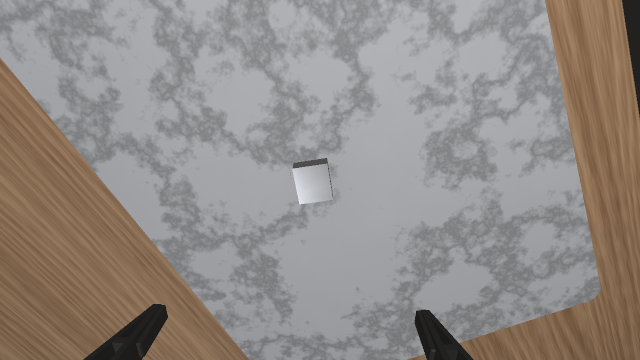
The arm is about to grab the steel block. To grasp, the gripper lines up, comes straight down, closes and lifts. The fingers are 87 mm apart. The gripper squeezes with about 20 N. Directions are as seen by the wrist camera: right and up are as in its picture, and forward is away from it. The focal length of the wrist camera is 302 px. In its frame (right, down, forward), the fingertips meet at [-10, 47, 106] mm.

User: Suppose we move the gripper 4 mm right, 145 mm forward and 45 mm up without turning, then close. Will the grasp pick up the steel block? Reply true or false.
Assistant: true

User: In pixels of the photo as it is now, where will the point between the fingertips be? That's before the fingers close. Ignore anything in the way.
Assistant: [312, 182]

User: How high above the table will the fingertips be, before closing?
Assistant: 9 mm
